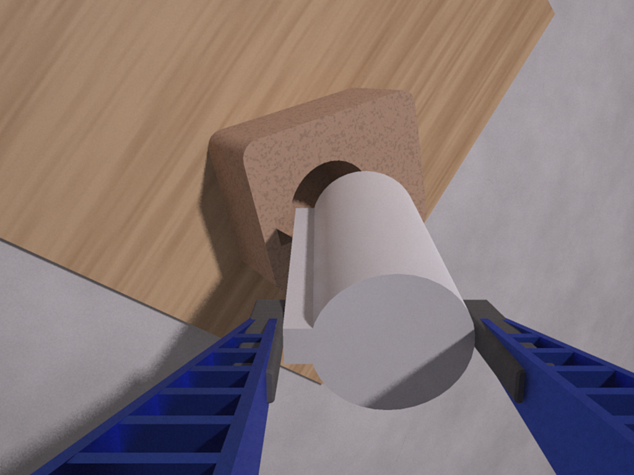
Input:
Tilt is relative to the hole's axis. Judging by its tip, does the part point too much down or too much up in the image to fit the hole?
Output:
up
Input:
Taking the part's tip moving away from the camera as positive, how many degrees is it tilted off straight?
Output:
27°
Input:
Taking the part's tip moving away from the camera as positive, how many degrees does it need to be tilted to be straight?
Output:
-27°
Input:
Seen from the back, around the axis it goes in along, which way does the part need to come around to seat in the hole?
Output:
Counterclockwise
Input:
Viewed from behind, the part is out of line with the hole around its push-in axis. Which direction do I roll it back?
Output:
Counterclockwise
